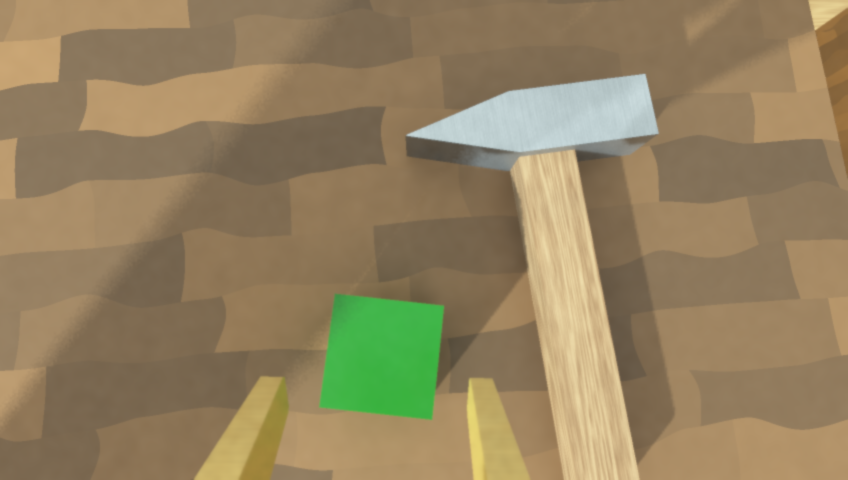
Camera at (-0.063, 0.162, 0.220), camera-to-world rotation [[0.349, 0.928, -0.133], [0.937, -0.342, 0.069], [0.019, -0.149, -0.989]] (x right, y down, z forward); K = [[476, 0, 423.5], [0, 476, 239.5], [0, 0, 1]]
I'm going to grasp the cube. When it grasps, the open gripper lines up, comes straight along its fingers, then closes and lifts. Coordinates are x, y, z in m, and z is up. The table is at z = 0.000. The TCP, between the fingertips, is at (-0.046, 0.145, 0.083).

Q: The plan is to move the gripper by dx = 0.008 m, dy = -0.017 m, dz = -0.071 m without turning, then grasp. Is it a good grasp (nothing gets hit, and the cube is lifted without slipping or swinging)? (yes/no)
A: no

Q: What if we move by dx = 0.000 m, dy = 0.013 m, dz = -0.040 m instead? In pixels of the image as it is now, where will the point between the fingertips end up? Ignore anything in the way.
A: (419, 360)

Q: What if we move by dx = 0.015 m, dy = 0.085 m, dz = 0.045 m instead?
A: (805, 343)

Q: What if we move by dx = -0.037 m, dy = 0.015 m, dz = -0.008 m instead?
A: (384, 253)

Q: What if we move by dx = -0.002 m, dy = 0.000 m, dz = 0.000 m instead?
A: (375, 384)
